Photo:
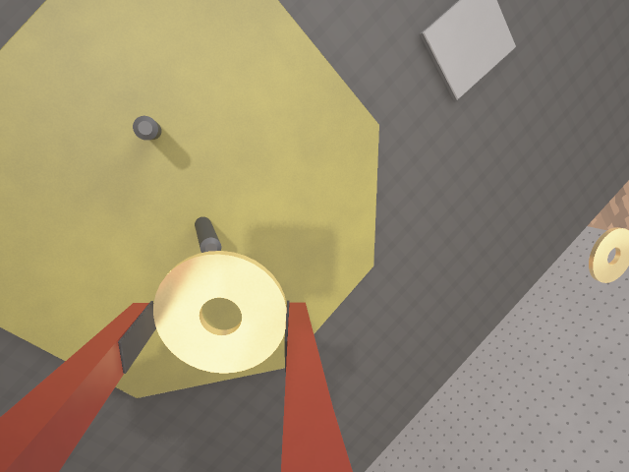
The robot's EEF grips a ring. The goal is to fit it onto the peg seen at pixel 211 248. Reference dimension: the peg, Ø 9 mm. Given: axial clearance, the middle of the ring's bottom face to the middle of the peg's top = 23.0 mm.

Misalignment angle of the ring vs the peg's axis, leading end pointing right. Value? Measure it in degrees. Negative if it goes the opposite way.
17.6
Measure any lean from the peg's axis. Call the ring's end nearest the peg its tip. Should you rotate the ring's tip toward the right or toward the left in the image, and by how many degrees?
Toward the left, 17.6°
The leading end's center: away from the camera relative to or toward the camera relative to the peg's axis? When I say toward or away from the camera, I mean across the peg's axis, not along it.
Away
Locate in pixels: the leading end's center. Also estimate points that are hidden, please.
(222, 311)
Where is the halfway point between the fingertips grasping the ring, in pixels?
(221, 314)
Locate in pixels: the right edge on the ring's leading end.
(285, 299)
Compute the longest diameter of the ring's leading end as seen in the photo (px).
131 px
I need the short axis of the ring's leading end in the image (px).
114 px
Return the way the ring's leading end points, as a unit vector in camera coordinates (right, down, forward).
[-0.02, -0.30, 0.95]
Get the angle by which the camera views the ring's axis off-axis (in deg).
30.1°
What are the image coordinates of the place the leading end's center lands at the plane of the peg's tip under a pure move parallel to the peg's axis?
(216, 289)
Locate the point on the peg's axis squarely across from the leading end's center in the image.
(216, 265)
